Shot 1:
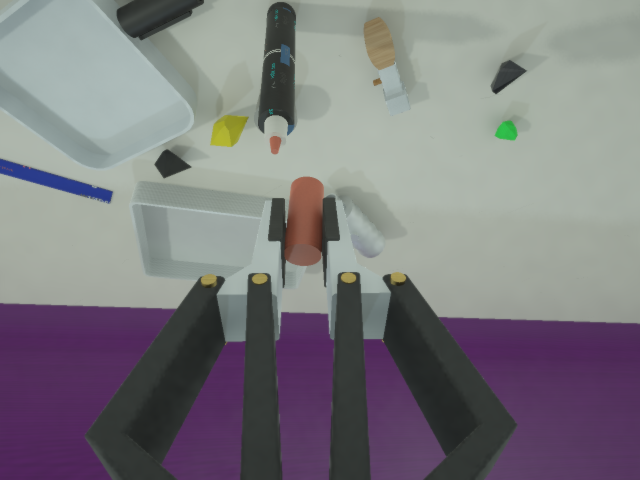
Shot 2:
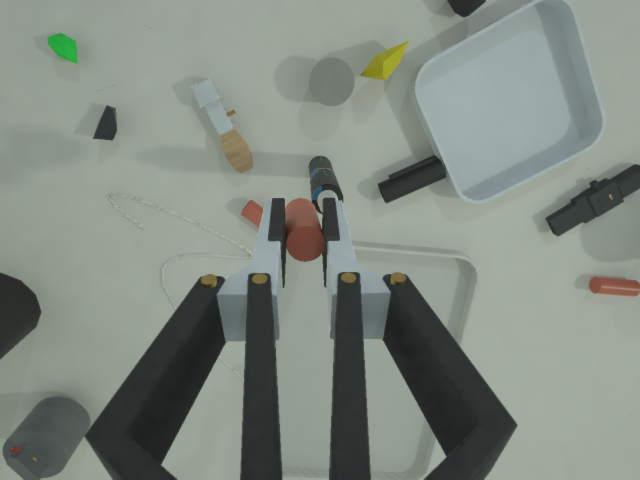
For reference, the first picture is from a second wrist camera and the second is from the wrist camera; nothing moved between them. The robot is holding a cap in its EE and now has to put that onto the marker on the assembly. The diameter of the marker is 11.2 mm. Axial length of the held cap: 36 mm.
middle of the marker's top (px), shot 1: [274, 151]
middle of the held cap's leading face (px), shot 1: [307, 188]
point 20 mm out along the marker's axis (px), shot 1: [273, 184]
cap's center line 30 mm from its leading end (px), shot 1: [303, 243]
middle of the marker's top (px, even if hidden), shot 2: [329, 209]
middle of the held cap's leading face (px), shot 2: [300, 213]
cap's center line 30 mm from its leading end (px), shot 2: [304, 238]
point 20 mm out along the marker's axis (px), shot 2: [332, 221]
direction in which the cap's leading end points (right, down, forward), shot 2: [-0.10, -0.38, 0.92]
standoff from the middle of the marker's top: 19.2 mm
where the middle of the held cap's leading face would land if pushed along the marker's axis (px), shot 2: [300, 202]
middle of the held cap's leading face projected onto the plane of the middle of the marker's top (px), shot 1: [307, 157]
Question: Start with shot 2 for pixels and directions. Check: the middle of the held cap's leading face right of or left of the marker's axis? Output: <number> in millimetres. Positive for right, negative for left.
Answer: -14.2
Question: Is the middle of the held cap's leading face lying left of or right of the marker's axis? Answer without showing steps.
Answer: left
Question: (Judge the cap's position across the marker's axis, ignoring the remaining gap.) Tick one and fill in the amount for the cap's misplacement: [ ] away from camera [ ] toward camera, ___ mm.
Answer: Toward camera, 5.0 mm
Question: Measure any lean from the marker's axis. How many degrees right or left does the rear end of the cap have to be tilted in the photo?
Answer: 3° left.
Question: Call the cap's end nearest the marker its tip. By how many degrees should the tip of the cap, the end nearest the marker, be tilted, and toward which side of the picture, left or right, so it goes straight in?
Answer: 3° to the right
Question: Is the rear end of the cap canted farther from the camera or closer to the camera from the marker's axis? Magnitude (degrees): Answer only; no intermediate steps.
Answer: farther, 3°
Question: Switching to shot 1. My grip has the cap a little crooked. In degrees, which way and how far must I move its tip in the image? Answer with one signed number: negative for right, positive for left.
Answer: 4°
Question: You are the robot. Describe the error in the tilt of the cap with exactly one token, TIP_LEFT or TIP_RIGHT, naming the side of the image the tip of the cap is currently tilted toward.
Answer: TIP_RIGHT
